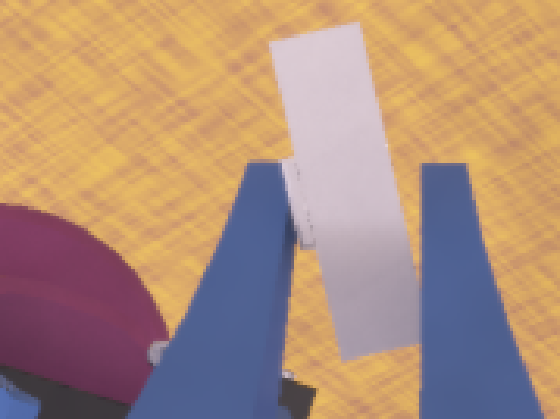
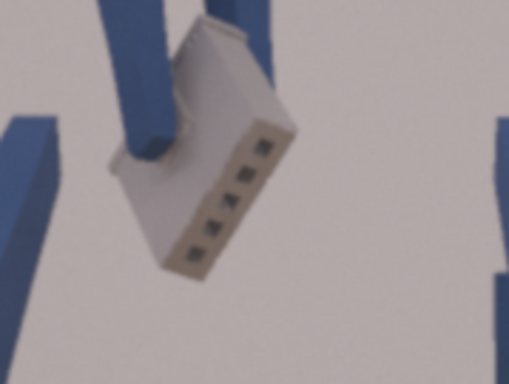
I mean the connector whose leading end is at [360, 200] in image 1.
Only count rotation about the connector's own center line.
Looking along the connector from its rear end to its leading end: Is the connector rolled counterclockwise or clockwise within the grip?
Counterclockwise
